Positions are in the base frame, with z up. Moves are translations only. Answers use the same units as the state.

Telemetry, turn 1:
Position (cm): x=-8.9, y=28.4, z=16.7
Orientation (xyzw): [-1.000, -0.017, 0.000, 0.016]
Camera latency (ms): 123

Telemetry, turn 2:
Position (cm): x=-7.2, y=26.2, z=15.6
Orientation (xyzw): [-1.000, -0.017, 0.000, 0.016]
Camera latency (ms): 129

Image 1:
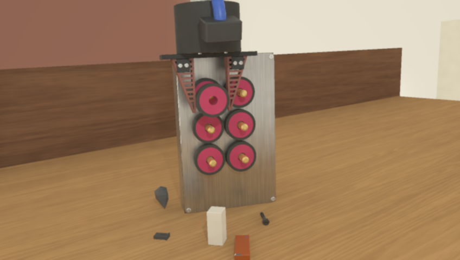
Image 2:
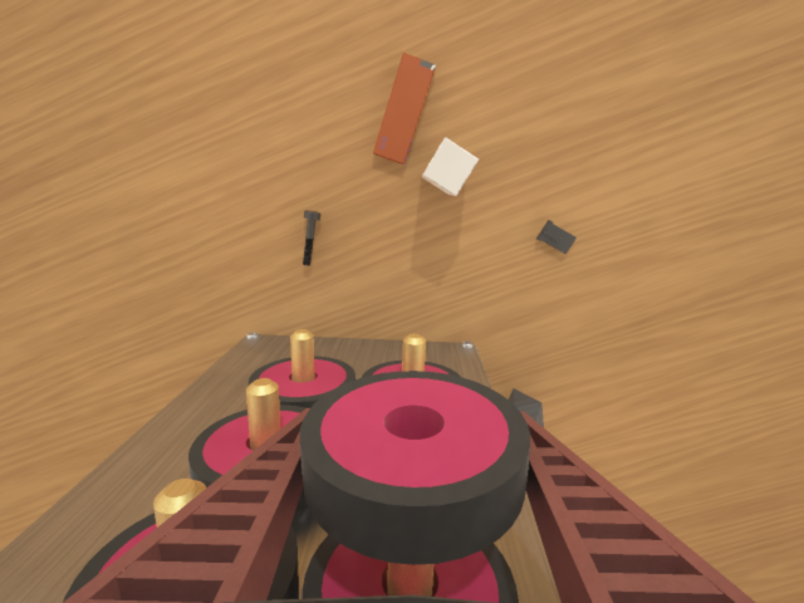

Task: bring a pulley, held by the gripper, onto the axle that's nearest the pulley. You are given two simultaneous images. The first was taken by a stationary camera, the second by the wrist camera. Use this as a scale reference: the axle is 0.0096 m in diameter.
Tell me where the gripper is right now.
x=-7.2, y=26.2, z=15.6
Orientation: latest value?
[-1.000, -0.017, 0.000, 0.016]
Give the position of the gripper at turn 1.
x=-8.9, y=28.4, z=16.7
